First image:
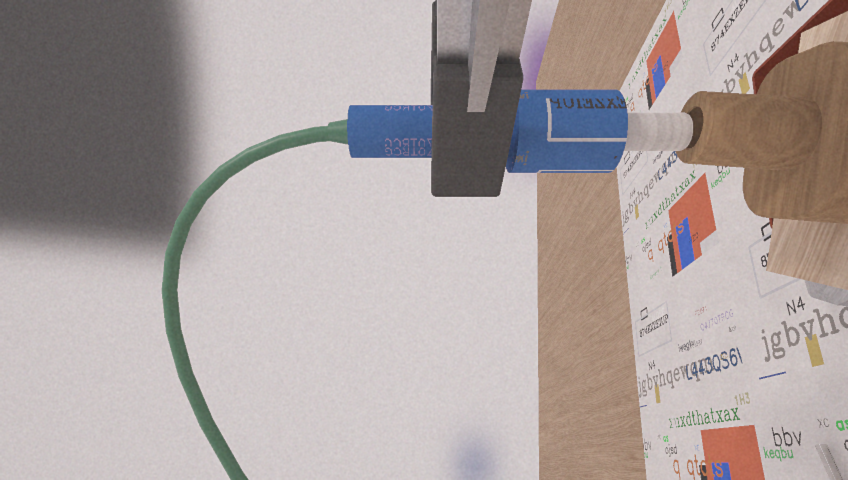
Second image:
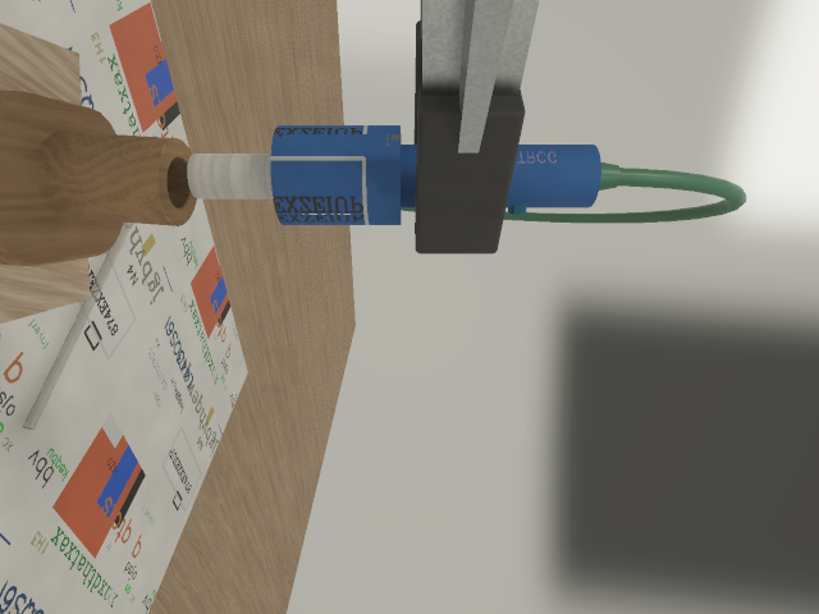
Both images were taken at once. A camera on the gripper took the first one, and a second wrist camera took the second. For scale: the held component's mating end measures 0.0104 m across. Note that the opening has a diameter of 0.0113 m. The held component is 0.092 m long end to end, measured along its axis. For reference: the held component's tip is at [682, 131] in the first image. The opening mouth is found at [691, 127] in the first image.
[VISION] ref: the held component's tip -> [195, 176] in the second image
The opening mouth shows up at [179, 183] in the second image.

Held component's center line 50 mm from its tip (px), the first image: [501, 131]
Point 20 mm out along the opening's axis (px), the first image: [618, 122]
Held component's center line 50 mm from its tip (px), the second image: [411, 176]
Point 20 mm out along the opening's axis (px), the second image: [264, 188]
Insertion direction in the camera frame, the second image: [-0.99, -0.08, 0.06]
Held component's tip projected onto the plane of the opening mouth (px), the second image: [183, 175]
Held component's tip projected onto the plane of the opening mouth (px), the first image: [694, 132]
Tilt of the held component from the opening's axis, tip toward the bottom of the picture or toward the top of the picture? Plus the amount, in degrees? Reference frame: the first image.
Up, 3.8 degrees
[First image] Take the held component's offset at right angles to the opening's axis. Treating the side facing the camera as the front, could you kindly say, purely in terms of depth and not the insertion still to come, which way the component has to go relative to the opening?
Toward the back
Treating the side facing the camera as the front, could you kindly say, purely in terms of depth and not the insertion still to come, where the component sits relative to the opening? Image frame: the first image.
In front of it
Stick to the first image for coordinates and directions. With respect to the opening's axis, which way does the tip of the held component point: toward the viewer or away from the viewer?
Away
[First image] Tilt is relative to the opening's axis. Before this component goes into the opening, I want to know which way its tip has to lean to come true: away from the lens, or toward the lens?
Toward the lens
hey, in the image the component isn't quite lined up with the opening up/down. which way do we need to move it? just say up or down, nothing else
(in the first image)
up
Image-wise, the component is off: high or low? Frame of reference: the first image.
Low
